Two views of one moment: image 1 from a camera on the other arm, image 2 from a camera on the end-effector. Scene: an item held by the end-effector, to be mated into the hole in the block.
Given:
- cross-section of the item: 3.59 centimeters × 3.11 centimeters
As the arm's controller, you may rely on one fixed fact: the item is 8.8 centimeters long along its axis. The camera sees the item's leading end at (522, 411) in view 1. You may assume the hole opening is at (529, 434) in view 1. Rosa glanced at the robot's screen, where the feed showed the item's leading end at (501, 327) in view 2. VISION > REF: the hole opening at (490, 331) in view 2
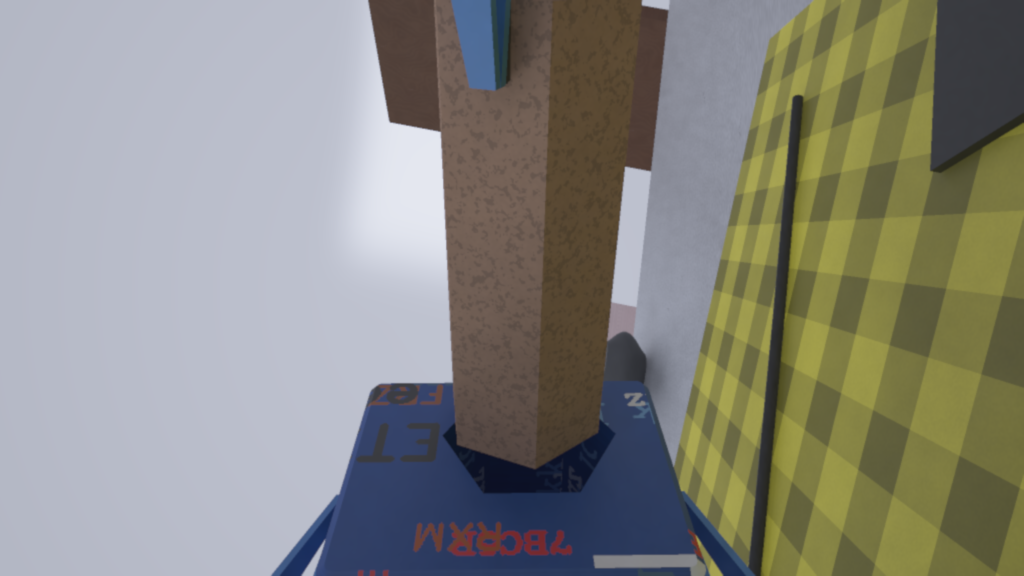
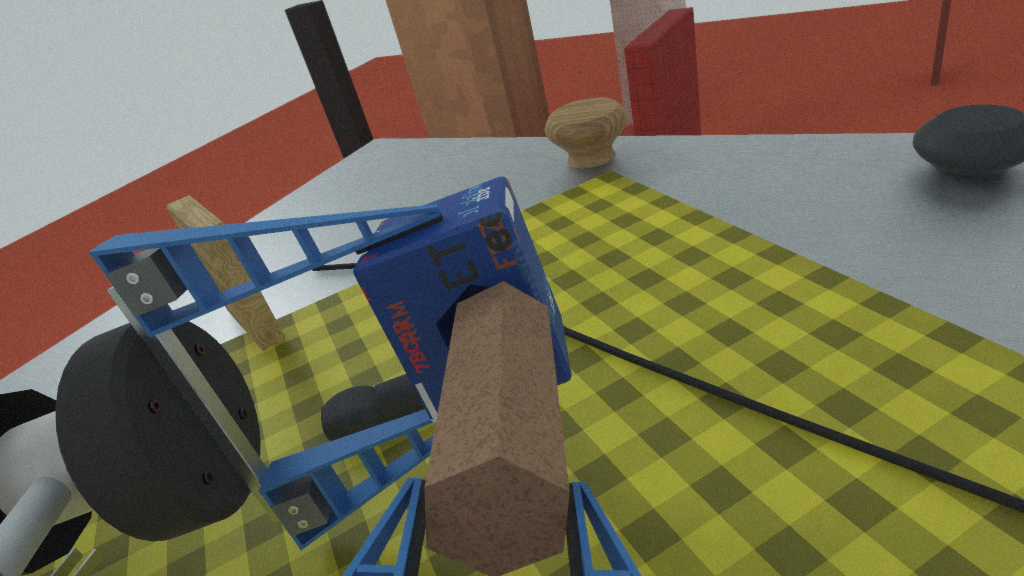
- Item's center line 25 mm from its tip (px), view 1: (524, 319)
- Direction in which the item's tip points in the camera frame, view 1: [-0.01, 0.87, 0.50]
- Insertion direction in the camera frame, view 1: [0.00, 0.87, 0.49]
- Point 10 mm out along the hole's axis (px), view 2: (490, 345)
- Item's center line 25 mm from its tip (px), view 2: (500, 366)
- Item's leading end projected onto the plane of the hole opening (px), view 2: (501, 324)
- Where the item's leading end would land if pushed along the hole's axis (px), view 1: (522, 420)

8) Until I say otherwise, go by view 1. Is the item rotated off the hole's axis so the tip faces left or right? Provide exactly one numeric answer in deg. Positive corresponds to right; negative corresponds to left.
-1

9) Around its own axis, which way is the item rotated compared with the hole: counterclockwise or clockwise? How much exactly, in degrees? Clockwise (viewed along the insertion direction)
23° clockwise

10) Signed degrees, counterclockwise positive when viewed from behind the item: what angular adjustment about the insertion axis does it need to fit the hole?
+23

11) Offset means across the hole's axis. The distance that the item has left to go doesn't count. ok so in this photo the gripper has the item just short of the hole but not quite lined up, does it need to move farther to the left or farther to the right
farther to the right

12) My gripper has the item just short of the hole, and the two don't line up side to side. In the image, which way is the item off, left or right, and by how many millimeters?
Left, 2 mm

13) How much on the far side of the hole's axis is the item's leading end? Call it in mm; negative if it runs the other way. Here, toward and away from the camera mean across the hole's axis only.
5

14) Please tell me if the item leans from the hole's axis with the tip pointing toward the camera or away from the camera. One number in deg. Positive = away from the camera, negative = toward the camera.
1

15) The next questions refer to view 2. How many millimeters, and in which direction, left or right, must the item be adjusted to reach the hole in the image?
4 mm, left
